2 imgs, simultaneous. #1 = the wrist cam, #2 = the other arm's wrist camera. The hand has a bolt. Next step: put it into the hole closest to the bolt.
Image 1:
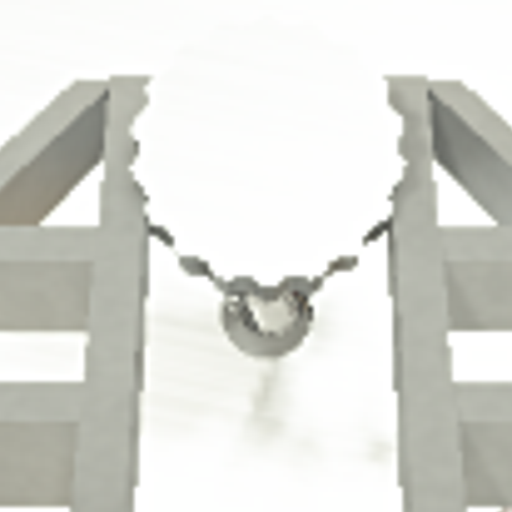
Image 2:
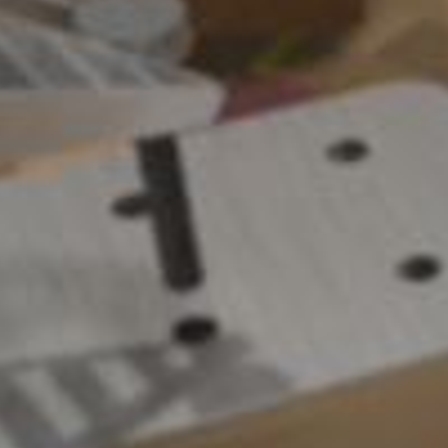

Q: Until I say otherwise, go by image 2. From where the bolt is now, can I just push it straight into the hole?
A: Yes. It's lined up and straight, so slide it straight in.
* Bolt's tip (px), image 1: (267, 294)
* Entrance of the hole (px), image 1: (266, 313)
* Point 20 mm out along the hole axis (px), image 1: (266, 249)
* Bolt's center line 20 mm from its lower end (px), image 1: (267, 223)
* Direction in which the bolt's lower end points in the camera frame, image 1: [0.00, 0.28, 0.96]
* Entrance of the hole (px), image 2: (195, 329)
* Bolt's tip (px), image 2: (184, 282)
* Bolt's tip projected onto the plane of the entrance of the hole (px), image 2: (194, 330)
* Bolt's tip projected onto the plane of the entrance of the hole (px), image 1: (267, 314)
